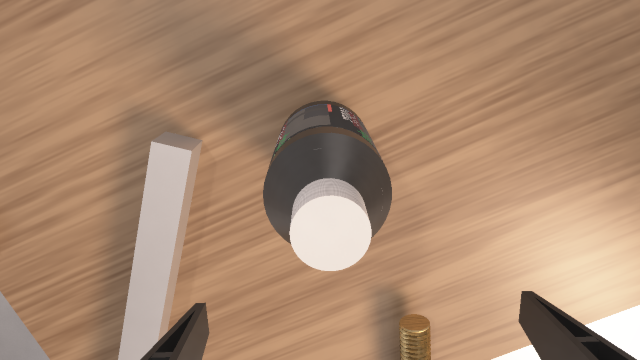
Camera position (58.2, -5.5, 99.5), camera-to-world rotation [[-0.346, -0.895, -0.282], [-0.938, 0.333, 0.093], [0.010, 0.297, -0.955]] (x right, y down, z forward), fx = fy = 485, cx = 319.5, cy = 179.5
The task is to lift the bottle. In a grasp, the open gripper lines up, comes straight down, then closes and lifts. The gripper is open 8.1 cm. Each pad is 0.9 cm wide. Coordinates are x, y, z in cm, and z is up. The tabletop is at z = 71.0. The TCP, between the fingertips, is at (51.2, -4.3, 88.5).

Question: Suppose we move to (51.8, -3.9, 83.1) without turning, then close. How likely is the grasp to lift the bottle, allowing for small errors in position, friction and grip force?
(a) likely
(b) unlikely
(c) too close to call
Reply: a

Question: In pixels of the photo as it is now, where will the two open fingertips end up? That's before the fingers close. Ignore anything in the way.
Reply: (224, 223) and (447, 215)

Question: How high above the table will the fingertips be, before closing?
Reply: 12.1 cm

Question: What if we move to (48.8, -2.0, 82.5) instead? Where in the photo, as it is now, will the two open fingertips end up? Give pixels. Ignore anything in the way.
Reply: (212, 300) and (416, 293)

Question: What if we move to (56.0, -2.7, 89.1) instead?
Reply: (51, 179) and (414, 165)
